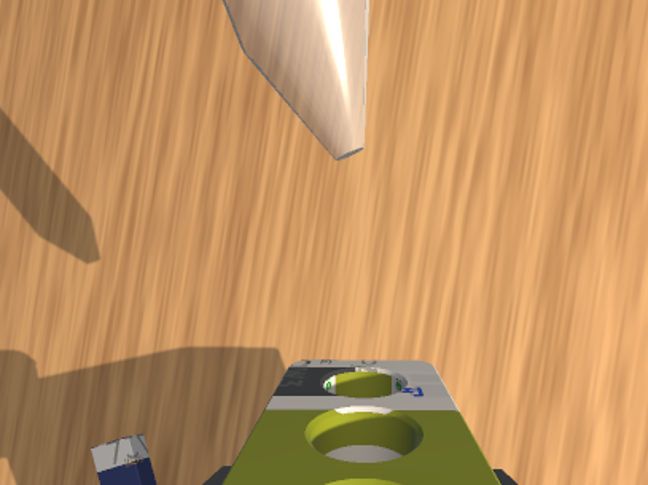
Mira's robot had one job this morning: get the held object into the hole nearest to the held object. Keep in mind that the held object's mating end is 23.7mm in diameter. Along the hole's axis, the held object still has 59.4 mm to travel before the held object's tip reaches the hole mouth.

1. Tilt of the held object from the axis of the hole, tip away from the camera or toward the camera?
away
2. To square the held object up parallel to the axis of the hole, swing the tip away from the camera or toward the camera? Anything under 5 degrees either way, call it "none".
none
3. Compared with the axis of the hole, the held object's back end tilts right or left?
left
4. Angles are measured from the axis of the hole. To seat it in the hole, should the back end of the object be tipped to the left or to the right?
right
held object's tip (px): (349, 154)
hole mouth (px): (363, 430)
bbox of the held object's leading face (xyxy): [335, 147, 364, 160]
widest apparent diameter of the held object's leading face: 31 px
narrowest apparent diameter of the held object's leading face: 4 px
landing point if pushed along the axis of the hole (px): (351, 429)
